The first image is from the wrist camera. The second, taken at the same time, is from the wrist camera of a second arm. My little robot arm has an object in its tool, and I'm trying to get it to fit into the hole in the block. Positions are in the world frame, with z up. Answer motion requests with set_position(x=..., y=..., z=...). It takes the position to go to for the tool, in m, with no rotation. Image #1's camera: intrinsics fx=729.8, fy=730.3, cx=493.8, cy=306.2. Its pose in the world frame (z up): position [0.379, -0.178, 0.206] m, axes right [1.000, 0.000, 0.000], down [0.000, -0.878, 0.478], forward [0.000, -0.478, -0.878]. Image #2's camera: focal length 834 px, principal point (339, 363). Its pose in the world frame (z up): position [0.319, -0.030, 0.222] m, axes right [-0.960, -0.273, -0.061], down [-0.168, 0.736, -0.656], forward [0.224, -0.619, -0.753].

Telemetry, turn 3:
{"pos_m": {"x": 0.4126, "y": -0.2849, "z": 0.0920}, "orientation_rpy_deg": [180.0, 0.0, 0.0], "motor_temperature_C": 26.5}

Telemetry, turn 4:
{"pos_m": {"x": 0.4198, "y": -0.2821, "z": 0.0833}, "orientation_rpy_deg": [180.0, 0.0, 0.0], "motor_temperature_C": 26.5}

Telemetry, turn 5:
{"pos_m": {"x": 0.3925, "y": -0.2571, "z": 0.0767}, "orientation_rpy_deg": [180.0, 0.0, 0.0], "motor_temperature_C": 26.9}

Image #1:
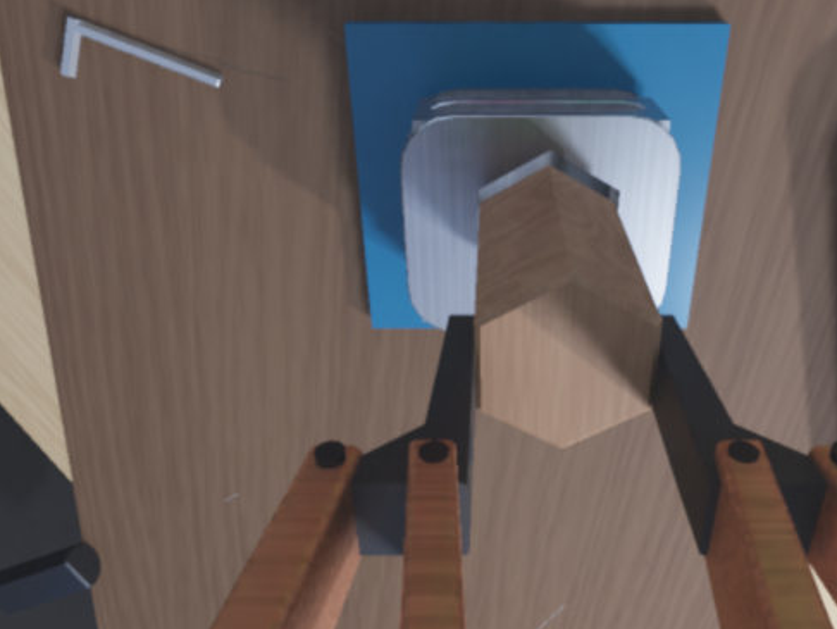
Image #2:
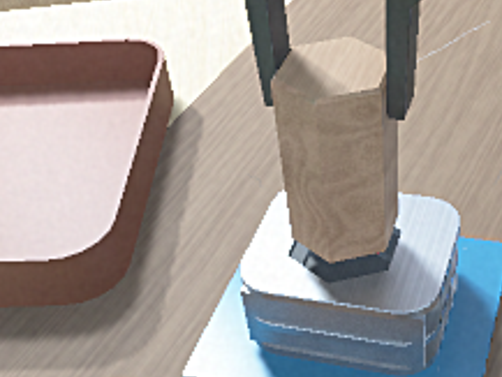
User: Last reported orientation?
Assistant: [180.0, 0.0, 0.0]
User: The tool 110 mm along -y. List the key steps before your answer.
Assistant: Now at {"x": 0.3925, "y": -0.2571, "z": 0.0767}
Move by {"x": 0.0000, "y": -0.1100, "z": 0.0000}
x: 0.3925 + 0.0000 = 0.3925
y: -0.2571 - 0.1100 = -0.3671
z: 0.0767 + 0.0000 = 0.0767
Answer: set_position(x=0.3925, y=-0.3671, z=0.0767)
